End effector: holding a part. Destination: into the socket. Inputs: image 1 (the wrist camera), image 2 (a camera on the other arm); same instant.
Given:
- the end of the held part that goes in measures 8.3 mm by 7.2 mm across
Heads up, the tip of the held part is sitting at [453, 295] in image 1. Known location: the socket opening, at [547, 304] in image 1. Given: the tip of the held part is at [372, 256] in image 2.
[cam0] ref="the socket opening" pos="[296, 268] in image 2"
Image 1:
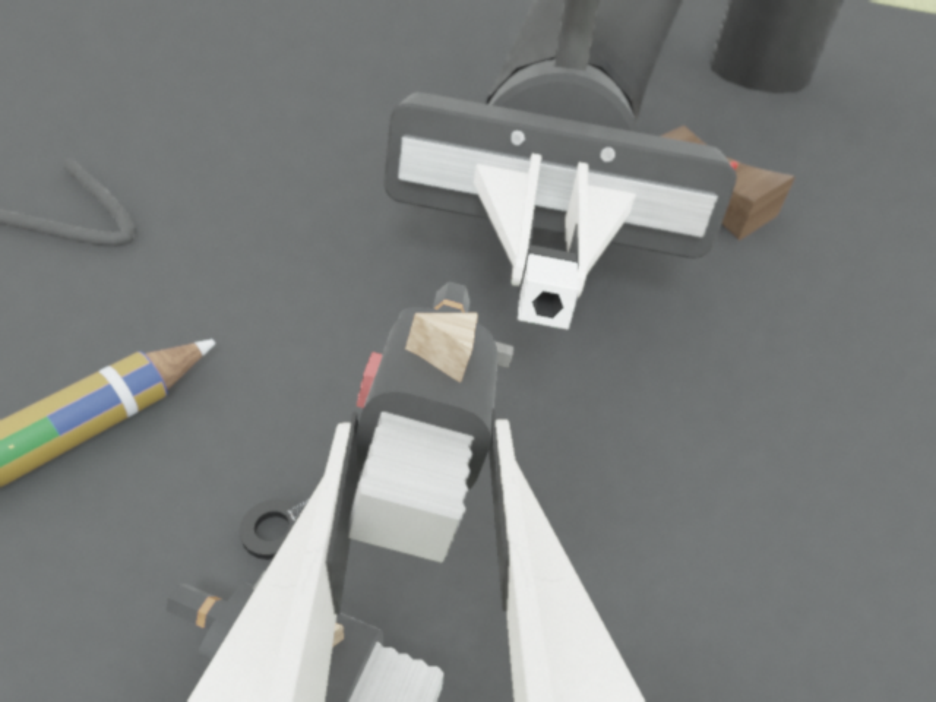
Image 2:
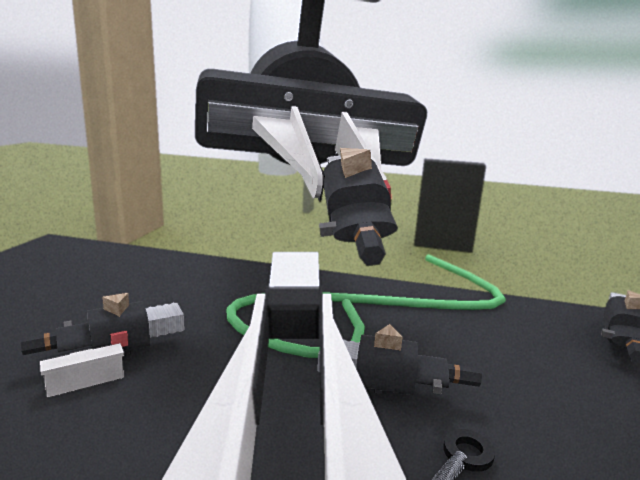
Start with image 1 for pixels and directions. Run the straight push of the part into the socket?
No. Tilt the part's rear end 2° left, pivoting on its tip. Turn it 7° counterclockwise, as seen from its rear end. Shift the part 23.1 mm right and 1.0 mm away from the camera. Then push it straight in.
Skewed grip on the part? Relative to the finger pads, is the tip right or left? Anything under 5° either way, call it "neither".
Right
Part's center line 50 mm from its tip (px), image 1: [425, 423]
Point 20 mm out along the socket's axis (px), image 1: [546, 343]
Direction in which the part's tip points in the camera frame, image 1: [0.09, -0.52, 0.85]
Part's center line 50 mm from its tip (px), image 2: [352, 188]
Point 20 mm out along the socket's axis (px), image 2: [297, 232]
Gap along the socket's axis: 5.5 mm
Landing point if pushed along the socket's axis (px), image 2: [375, 267]
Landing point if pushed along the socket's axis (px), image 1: [456, 286]
